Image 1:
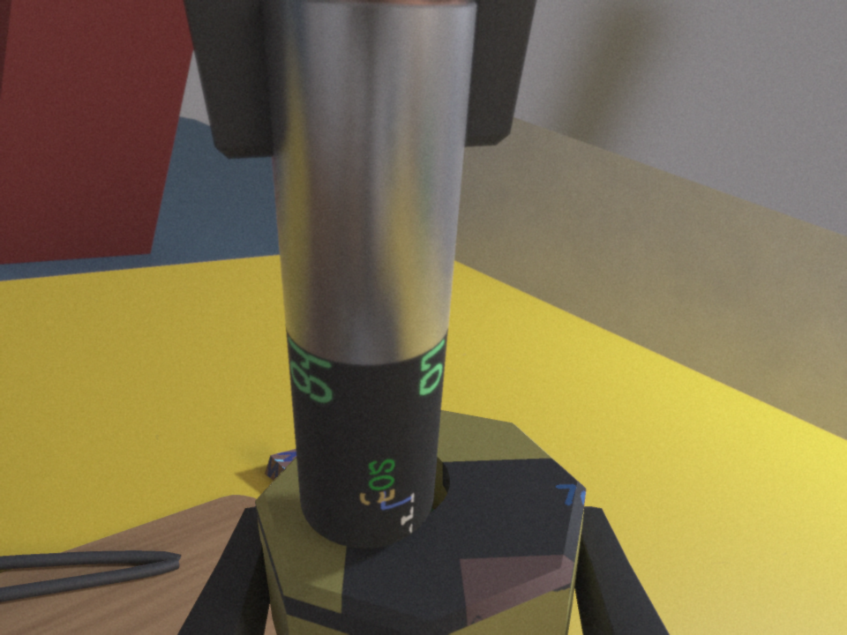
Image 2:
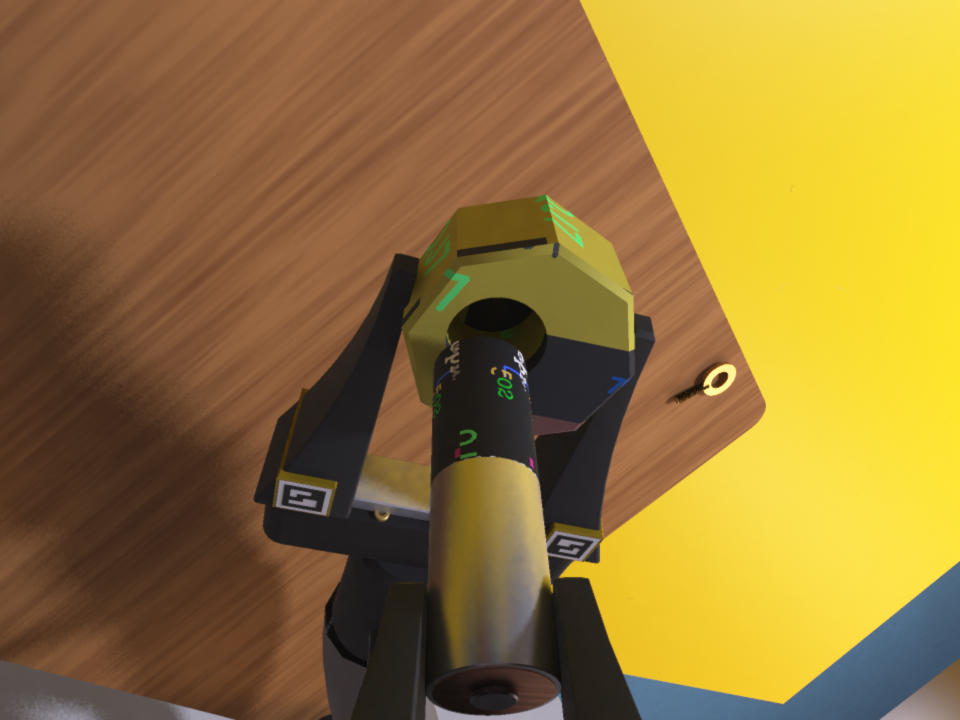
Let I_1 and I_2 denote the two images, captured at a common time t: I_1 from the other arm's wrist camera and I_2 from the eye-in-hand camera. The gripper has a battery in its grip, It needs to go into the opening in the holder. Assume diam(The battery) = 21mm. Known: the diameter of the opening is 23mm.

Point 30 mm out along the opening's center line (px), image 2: [502, 428]
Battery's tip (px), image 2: [479, 369]
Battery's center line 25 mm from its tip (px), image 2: [483, 457]
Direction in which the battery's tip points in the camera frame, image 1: [-0.05, 0.85, 0.52]
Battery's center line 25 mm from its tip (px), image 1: [367, 366]
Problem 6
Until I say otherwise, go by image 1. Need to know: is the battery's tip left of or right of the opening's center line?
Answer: Left
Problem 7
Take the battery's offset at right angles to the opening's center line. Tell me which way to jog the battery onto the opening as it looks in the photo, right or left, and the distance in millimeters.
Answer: Right, 2.6 millimeters
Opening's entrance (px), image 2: [496, 341]
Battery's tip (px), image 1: [367, 493]
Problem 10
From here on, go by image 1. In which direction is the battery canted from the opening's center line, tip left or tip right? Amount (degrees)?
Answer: 2.6° left
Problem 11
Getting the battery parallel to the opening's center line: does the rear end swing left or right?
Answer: Left
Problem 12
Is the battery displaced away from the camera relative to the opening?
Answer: No
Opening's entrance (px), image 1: [382, 480]
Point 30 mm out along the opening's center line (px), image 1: [375, 318]
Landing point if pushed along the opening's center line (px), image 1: [368, 506]
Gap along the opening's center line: 2.6 mm
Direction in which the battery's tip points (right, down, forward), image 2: [-0.03, -0.69, 0.72]
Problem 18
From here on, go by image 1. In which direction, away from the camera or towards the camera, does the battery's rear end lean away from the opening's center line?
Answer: Towards
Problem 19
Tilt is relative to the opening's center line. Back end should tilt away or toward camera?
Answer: away
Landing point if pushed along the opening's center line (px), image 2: [479, 363]
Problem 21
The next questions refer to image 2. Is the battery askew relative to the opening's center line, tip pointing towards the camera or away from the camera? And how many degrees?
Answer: 9.5° towards
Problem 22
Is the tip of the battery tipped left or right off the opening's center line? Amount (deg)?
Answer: 0.4° left
